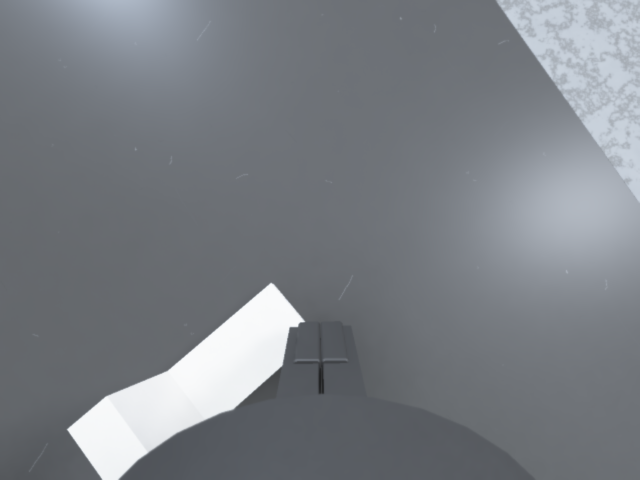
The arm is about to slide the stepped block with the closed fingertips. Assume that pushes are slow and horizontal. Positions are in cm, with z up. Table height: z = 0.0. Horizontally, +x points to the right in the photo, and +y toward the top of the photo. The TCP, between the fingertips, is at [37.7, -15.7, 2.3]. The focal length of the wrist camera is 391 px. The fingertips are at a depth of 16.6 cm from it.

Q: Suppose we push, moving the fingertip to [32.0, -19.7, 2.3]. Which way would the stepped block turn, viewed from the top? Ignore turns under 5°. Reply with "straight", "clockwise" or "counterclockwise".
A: clockwise

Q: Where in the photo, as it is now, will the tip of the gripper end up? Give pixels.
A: [180, 438]

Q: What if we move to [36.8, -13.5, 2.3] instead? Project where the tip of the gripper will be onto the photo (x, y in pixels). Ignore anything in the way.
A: [298, 285]

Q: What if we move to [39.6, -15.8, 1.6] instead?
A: [364, 338]

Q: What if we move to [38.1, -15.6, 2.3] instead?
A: [330, 335]
